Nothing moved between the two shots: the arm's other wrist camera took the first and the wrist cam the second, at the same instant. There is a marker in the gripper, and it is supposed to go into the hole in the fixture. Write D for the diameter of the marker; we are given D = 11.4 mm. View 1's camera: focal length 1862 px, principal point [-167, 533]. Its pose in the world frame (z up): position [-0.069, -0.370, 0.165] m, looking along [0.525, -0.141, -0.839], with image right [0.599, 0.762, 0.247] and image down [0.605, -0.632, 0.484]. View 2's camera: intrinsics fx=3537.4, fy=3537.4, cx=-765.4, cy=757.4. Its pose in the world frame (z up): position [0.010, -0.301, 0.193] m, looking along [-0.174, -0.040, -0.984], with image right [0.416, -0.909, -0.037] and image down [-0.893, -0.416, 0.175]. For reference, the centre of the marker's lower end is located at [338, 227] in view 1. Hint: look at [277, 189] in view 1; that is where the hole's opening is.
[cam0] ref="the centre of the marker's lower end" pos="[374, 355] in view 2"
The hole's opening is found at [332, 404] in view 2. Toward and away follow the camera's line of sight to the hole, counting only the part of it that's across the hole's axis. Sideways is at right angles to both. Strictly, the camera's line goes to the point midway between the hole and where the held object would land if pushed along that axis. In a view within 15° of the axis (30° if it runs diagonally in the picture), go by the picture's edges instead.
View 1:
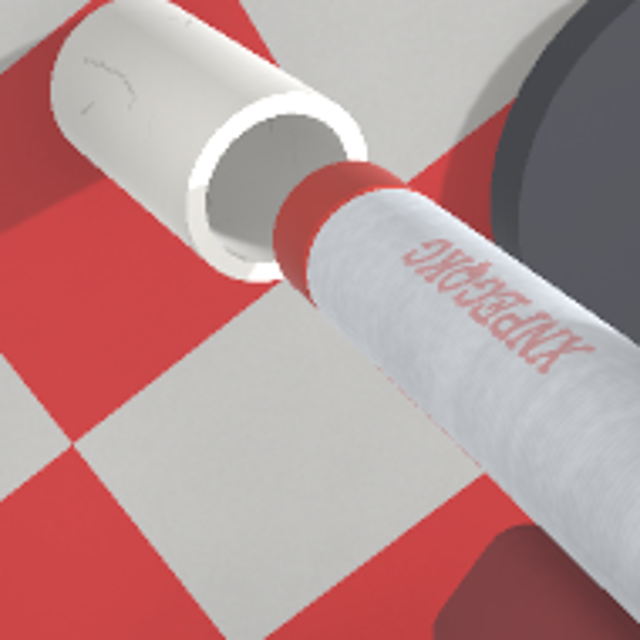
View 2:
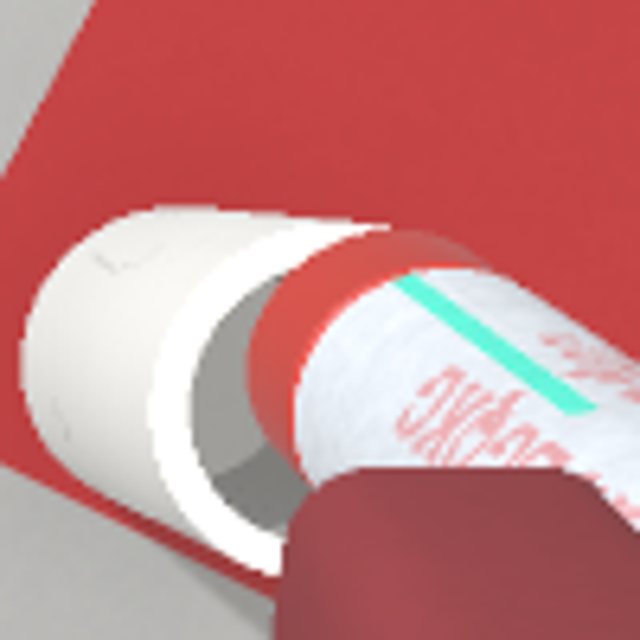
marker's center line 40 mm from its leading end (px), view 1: [566, 416]
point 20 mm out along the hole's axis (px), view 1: [400, 279]
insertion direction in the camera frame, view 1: [-0.25, -0.48, 0.84]
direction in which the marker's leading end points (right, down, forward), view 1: [-0.10, -0.43, 0.90]
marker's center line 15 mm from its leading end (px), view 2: [478, 442]
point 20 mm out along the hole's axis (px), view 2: [468, 443]
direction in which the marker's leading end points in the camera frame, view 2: [0.03, -0.33, 0.94]
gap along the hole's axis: 6 mm
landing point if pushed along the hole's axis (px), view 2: [334, 346]
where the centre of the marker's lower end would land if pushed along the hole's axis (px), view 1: [301, 200]

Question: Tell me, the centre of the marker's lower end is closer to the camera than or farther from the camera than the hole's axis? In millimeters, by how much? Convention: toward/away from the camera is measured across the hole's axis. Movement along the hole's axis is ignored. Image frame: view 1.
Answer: farther, 3 mm

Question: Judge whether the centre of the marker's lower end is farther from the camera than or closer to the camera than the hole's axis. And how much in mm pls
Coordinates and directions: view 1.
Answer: farther, 3 mm

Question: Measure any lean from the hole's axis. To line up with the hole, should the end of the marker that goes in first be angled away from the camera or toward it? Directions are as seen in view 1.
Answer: toward

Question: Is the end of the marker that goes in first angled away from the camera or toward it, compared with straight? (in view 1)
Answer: away
